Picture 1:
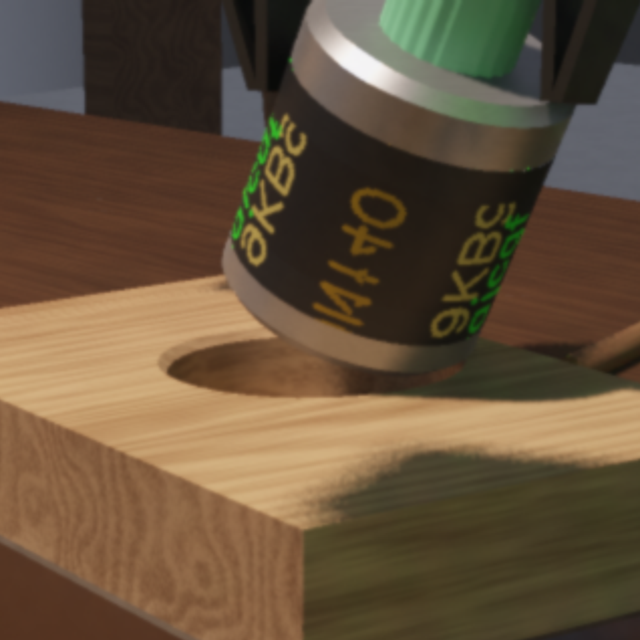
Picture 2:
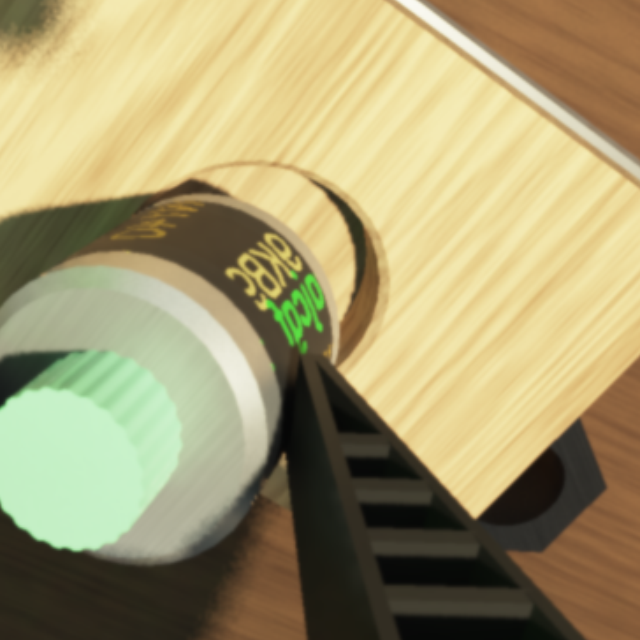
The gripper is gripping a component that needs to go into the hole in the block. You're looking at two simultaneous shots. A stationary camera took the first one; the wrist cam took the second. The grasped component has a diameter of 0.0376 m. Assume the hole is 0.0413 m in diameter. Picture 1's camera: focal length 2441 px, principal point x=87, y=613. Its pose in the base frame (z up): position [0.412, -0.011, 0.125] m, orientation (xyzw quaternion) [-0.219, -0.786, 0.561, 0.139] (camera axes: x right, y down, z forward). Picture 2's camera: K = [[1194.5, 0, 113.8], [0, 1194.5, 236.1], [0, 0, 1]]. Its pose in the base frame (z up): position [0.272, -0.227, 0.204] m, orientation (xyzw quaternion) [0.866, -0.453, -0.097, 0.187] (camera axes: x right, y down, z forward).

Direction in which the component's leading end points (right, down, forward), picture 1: [-0.26, 0.77, 0.58]
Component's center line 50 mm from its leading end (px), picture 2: x=74, y=457
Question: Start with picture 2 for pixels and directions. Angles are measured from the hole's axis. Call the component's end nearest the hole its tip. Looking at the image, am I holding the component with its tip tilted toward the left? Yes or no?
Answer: No
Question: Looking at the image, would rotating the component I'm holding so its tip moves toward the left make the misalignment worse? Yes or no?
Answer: No
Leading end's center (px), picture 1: x=345, y=308
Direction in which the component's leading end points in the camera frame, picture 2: [0.38, -0.25, 0.89]
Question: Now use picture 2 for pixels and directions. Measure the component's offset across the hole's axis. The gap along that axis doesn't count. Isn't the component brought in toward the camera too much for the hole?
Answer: Yes
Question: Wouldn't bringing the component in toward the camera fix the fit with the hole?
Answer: No
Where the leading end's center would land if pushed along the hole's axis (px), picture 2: x=210, y=291
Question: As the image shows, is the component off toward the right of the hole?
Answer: No
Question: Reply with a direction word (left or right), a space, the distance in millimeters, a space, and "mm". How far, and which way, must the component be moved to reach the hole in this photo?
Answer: right 5 mm
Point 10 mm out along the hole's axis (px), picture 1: x=311, y=290
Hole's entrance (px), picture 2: x=245, y=294
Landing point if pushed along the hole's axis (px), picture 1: x=345, y=363
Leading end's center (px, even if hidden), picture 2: x=214, y=316
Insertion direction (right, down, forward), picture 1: [0.03, 0.94, 0.33]
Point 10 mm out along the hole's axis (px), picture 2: x=252, y=326
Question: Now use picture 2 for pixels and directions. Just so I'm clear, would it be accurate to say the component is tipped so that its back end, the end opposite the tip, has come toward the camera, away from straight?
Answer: Yes
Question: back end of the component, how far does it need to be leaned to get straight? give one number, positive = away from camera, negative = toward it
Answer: +13°
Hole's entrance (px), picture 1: x=310, y=359
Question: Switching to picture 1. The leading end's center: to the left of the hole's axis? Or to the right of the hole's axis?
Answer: Right
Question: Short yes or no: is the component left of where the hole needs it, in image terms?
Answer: No
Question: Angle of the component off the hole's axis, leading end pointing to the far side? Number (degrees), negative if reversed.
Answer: 16
